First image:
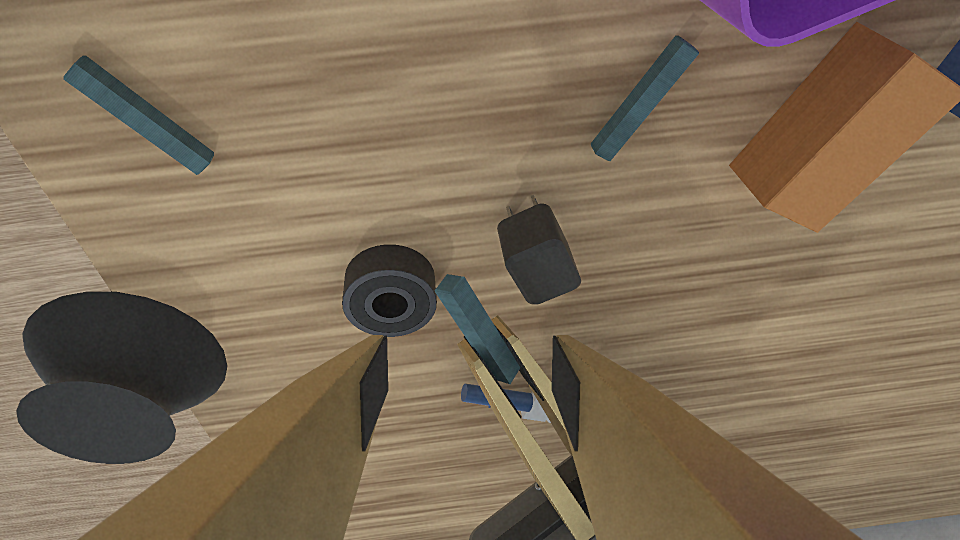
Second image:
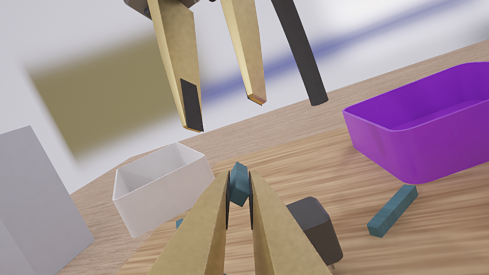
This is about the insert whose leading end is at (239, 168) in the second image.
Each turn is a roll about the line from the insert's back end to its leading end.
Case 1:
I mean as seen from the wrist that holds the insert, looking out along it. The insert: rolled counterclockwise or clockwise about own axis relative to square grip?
Clockwise

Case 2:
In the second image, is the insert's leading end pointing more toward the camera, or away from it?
Away

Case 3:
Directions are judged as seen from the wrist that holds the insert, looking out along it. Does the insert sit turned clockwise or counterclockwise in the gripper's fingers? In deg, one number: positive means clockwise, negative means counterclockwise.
+28.4

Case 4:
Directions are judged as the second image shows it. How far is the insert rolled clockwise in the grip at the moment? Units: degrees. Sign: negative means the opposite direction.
+28.4
